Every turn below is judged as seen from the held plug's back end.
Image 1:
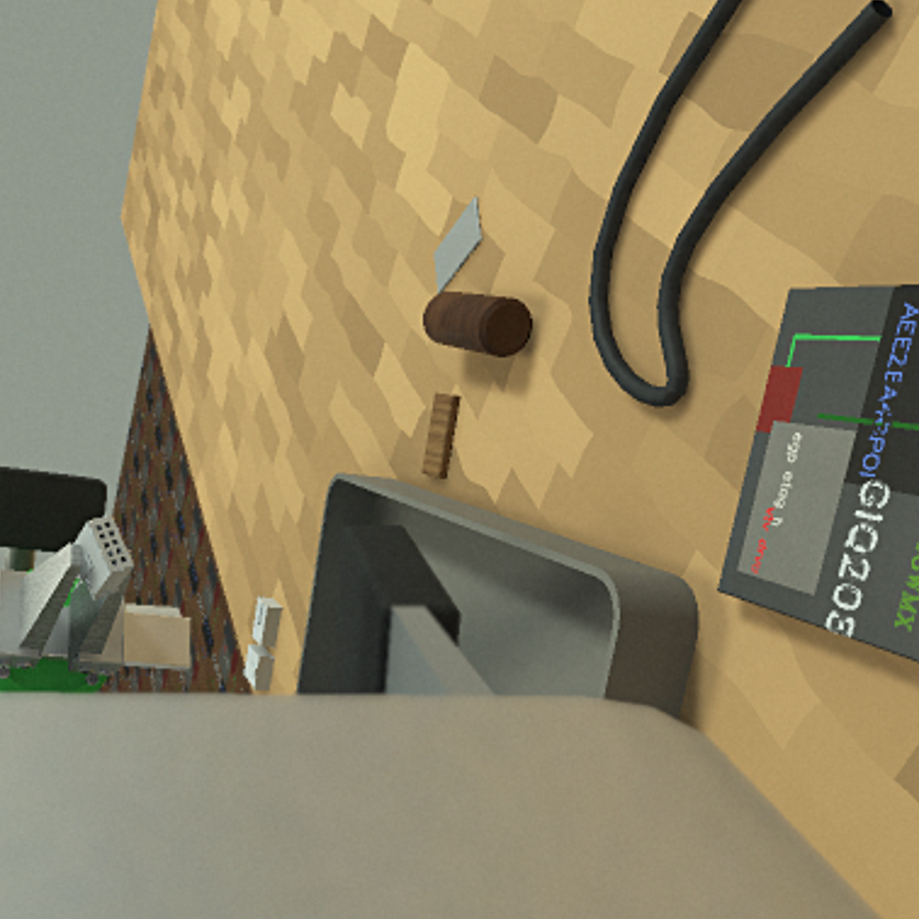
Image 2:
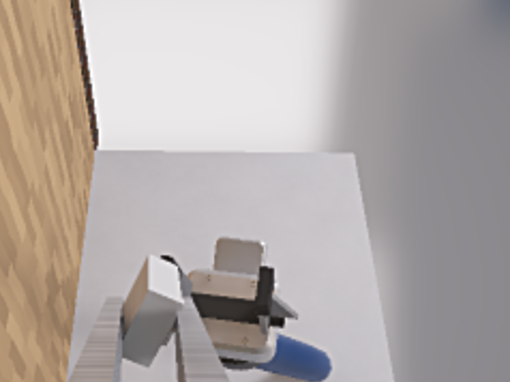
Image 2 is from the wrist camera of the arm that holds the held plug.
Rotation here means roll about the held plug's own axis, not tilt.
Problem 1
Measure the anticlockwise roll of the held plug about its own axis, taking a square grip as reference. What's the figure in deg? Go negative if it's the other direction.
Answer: -25
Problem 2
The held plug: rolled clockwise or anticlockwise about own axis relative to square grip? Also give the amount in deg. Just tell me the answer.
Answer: Clockwise, 25°
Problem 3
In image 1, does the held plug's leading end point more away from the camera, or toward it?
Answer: Toward
